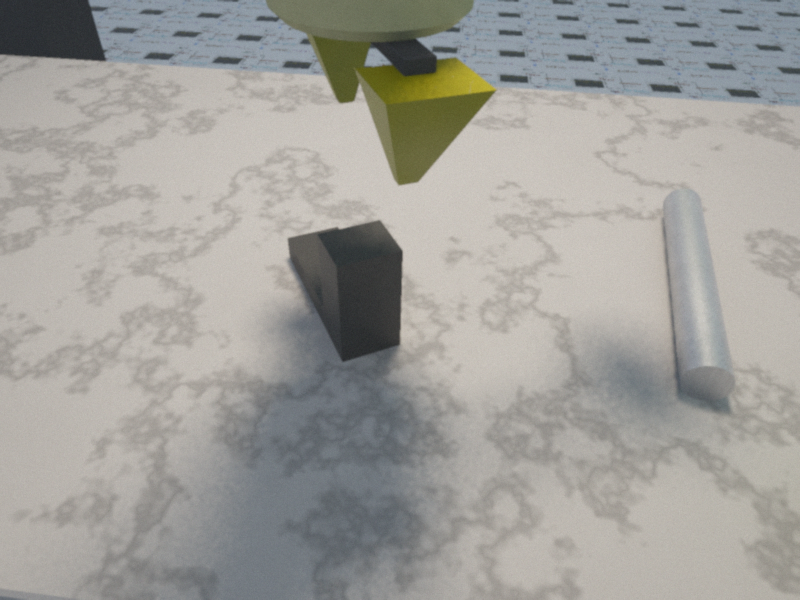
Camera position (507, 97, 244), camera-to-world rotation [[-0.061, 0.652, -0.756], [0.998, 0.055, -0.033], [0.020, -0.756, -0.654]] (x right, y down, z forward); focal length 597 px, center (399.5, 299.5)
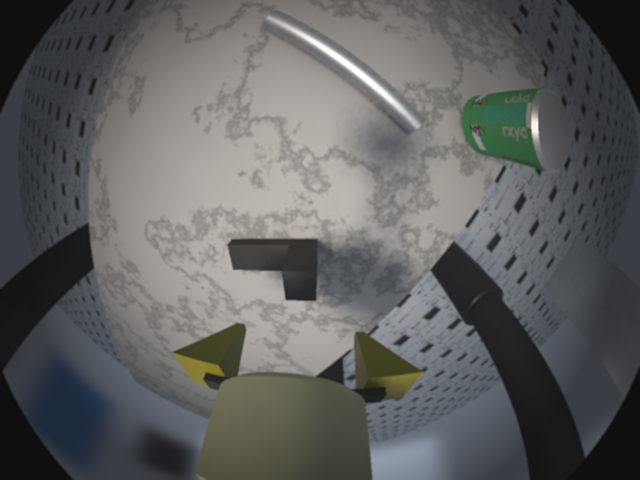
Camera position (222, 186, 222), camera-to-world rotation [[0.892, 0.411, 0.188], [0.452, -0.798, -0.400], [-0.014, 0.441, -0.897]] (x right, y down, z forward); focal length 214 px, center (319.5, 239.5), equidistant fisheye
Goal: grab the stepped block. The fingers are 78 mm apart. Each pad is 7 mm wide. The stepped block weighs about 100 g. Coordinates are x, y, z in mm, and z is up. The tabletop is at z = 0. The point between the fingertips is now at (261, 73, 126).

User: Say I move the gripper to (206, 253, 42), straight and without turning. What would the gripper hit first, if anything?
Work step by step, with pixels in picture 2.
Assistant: Path of the gripper's tip: (299, 332) to (344, 66)
Height above the table: 126 mm to 42 mm
Nothing is in the way.
Answer: Nothing
